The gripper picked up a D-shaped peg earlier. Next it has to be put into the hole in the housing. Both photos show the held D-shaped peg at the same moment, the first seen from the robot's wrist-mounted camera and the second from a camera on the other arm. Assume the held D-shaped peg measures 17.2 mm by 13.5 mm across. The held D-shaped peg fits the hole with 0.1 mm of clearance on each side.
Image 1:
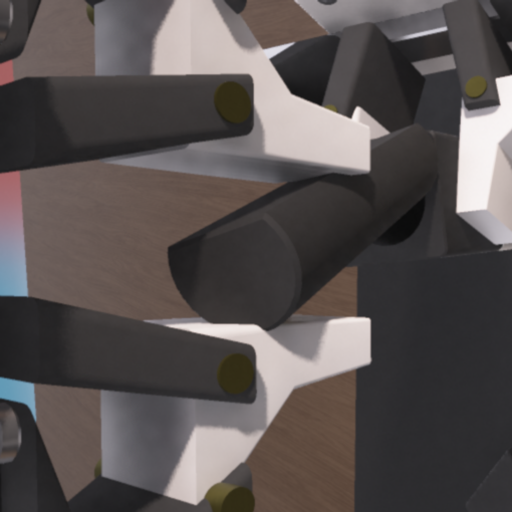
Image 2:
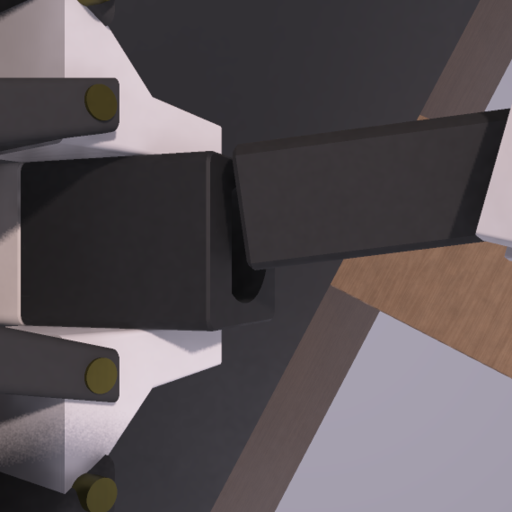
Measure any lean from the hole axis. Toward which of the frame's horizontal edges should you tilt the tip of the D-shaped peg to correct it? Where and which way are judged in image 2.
Toward the top edge
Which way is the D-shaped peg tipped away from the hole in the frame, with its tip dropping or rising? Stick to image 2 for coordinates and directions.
dropping
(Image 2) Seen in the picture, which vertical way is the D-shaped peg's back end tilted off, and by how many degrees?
Up, 6°
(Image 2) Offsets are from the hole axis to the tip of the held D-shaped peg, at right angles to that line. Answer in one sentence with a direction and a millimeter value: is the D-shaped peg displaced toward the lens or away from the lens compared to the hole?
It is displaced 6.7 mm toward the lens.
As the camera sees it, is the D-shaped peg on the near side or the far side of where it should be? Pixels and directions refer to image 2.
the near side
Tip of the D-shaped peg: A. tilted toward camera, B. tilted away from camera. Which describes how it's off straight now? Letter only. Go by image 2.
A
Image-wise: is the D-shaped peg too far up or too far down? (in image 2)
Too far up
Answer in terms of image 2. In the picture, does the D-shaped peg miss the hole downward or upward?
It misses upward in the picture.
